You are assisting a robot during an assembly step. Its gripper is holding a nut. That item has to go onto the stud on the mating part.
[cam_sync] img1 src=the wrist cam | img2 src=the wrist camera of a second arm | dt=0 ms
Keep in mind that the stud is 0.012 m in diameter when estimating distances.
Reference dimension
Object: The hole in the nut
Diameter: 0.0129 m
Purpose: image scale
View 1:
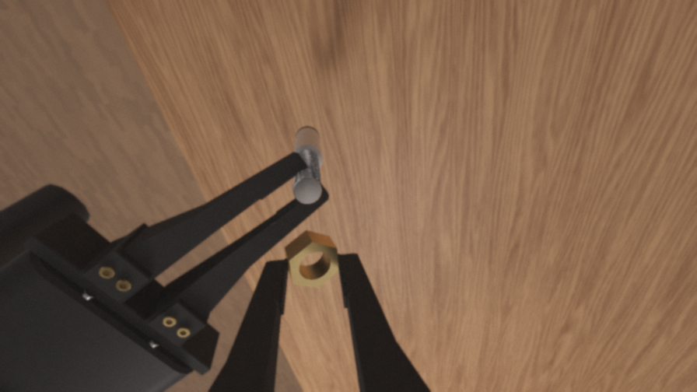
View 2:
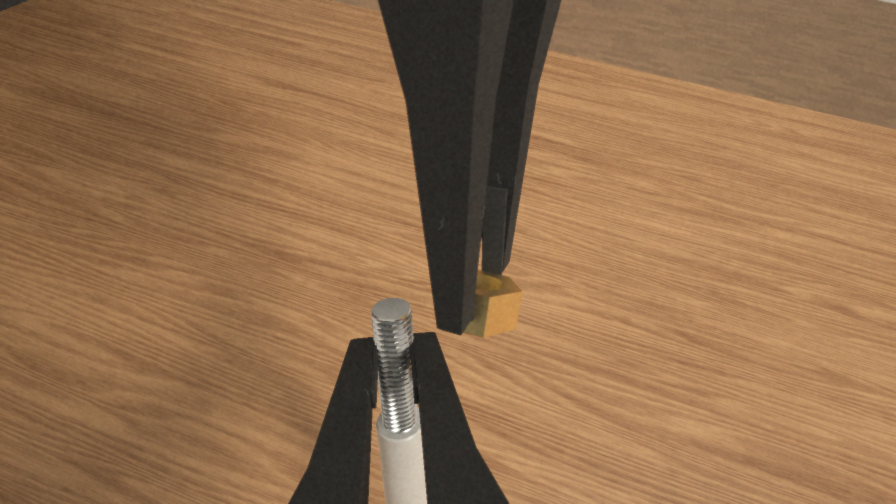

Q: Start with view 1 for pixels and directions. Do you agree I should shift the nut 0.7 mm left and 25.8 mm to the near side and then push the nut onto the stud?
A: Not yet. Swing the nut's back end 14.6° left, pivoting on its leading end. Then make that move, and slide it straight on.
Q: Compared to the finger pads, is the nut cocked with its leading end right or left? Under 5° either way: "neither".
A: left
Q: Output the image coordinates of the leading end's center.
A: (308, 252)
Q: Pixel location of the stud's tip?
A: (307, 191)
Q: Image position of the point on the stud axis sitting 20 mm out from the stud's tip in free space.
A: (307, 212)
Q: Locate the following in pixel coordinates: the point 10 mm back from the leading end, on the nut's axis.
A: (315, 265)
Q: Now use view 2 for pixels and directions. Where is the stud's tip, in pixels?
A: (391, 308)
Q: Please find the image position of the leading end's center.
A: (473, 318)
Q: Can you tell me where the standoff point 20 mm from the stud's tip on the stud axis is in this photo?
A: (386, 245)
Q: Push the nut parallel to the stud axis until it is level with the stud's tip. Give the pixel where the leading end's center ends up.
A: (473, 334)
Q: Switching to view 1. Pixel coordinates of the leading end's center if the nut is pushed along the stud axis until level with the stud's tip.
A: (308, 246)
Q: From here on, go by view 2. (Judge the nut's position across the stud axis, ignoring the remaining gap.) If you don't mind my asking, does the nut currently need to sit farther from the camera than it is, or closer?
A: farther
